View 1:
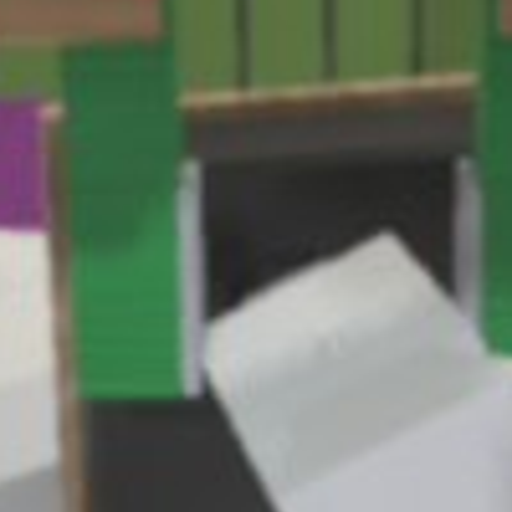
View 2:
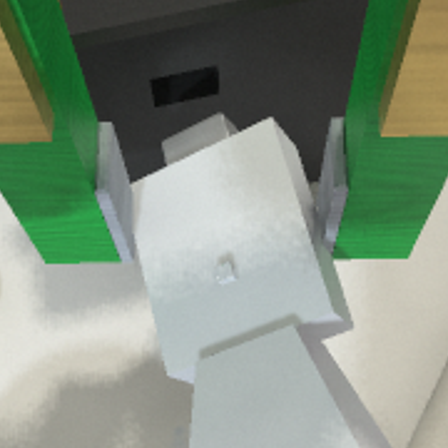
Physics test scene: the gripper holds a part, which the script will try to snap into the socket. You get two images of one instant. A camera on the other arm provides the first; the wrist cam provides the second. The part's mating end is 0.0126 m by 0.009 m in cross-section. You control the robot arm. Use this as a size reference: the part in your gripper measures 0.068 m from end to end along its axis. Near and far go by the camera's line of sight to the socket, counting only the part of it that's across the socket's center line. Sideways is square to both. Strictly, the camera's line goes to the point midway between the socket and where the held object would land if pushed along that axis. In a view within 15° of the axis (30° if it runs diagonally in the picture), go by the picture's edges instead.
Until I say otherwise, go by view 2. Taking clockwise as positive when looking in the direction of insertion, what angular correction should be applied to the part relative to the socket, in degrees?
23°
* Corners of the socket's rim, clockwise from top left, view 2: (149,79), (218,64), (219,93), (155,107)
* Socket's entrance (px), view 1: (273,286)
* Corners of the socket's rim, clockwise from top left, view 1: (228,260), (318,251), (318,312), (229,321)

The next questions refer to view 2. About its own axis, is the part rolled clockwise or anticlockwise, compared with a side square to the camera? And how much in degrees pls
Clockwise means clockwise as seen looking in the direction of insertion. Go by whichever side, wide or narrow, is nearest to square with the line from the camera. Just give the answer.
18° anticlockwise
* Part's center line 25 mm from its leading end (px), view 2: (235,259)
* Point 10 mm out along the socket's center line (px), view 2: (197,132)
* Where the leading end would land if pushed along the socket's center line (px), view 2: (187,80)
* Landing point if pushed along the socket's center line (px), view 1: (276,273)
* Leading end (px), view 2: (201,136)
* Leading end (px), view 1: (295,306)
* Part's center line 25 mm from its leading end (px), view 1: (345,377)

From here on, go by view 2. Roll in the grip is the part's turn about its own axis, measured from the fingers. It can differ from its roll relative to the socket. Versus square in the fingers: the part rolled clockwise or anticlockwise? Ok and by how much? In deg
23° anticlockwise

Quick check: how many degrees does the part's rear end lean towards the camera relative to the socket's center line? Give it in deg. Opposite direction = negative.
+1
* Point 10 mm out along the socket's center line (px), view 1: (289,313)
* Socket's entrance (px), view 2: (185,86)
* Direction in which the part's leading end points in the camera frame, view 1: [-0.22, -0.28, 0.94]

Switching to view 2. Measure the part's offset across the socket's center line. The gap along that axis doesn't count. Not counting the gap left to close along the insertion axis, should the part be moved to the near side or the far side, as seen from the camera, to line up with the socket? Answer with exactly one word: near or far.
far

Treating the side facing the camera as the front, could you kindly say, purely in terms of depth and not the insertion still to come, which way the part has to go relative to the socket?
Toward the back
